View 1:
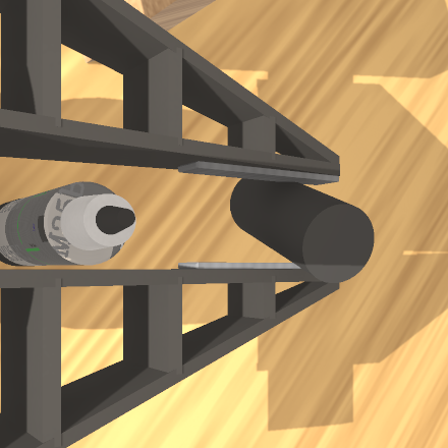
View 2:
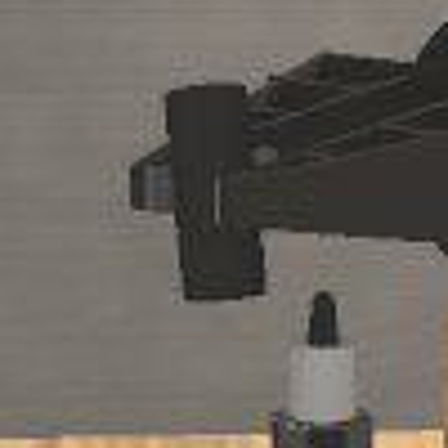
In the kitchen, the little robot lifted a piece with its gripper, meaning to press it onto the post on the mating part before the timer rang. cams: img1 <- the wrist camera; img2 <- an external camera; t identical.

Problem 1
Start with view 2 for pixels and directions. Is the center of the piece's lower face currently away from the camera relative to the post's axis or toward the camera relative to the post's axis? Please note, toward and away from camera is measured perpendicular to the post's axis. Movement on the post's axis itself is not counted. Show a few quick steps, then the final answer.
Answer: View 2: leading end at (225,297), post at (323,294)
View 1: leading end at (260,202), post at (126,217)
Let g be the gap along the axis, d the offset away from view 2's camera, and s the offset to the right in view 2
s ≈ -17.3 mm
In view 2 it looks -0.6 mm out along the axis: 0.98 g + 0.2 d = -0.6
In view 1 it looks 28.5 mm out along the axis: 0.36 g - 0.77 d - 0.53 s = 28.5
Solving: g = 4.1 mm, d = -23.2 mm
Answer: toward
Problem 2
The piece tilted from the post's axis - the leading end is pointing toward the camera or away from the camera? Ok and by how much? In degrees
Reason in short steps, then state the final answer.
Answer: If it were straight, the piece would be seen about 78° from end-on
It's seen about 96° from end-on
Its tail end leans 96 - 78 = 18° away from the camera, so its leading end points toward the camera
Answer: 18° toward
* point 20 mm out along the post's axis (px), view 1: (168,211)
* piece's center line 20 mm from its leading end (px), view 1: (300,223)
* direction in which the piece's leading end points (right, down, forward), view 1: [-0.50, -0.28, 0.82]
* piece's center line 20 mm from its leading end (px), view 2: (214,182)
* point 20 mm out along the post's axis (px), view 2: (324,185)
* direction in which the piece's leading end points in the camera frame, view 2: [0.10, 0.99, -0.10]
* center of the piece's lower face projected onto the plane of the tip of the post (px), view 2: (225,321)
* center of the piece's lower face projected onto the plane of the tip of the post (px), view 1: (250,203)
